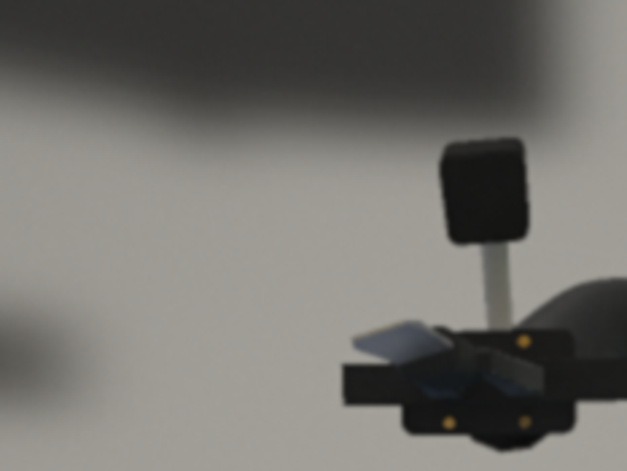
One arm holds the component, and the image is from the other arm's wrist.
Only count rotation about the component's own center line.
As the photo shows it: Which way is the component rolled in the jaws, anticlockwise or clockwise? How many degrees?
anticlockwise, 15°

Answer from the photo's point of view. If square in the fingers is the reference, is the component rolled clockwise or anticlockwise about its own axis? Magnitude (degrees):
anticlockwise, 15°

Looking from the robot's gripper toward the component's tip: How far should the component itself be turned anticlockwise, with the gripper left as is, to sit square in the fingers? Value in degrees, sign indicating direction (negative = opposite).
15
